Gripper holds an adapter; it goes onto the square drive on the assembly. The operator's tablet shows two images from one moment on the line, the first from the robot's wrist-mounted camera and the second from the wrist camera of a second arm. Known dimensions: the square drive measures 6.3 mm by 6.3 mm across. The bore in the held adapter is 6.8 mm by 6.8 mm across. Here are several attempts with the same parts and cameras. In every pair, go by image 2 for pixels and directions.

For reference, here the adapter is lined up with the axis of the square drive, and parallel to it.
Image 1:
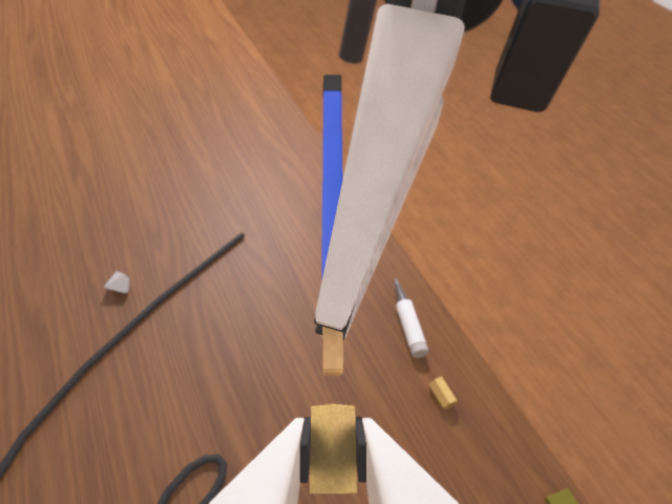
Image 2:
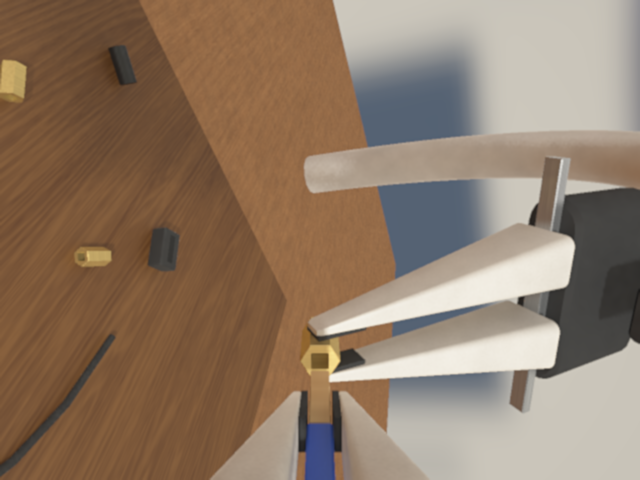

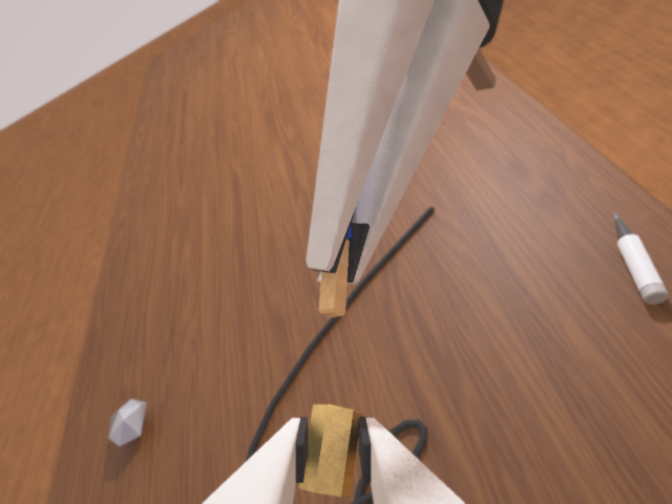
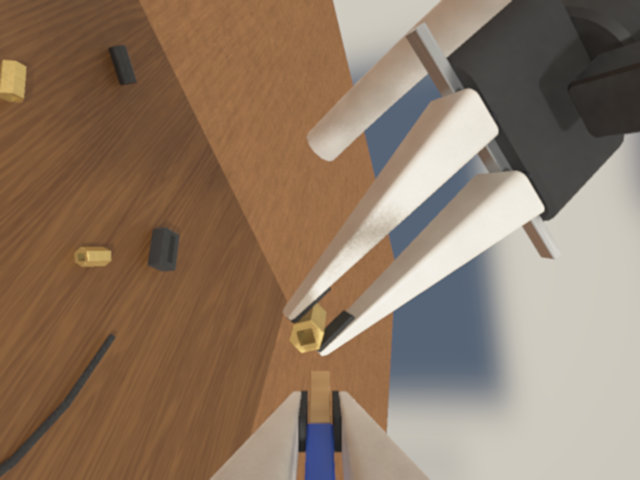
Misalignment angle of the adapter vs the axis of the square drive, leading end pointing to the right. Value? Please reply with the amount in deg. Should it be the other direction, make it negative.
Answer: -4

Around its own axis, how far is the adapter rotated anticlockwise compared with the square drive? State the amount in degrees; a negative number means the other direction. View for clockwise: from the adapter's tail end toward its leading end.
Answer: -15

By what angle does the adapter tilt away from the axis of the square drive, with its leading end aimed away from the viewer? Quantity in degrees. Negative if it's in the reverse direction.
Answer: -4

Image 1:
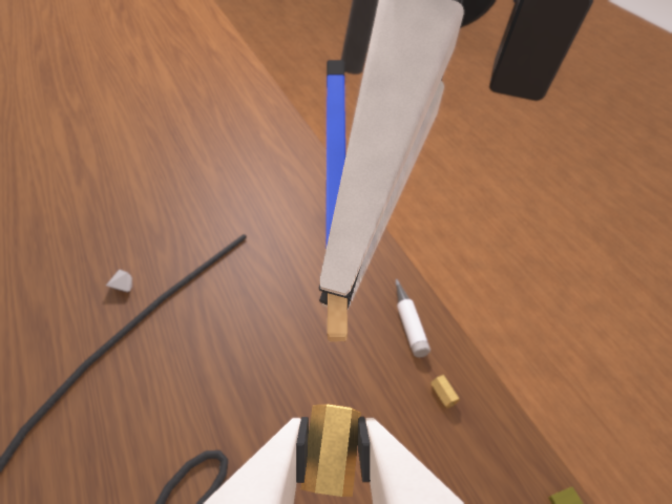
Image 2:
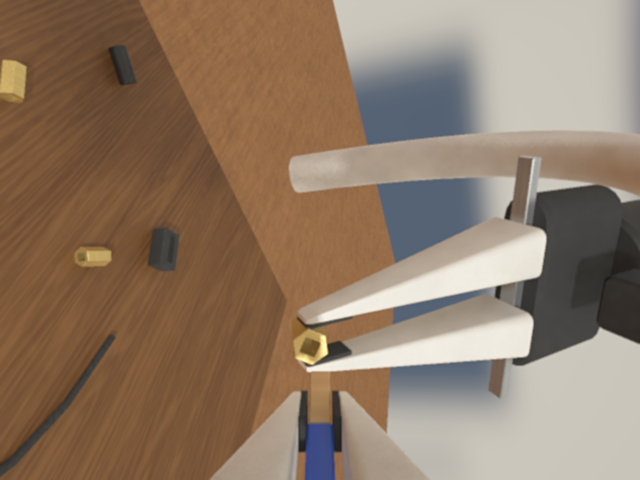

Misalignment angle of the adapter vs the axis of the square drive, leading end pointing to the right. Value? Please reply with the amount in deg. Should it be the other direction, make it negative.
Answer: 4

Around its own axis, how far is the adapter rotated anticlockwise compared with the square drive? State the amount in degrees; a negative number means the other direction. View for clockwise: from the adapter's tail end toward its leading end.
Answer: 24

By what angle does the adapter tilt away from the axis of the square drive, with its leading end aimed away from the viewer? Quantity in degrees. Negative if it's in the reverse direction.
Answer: -8
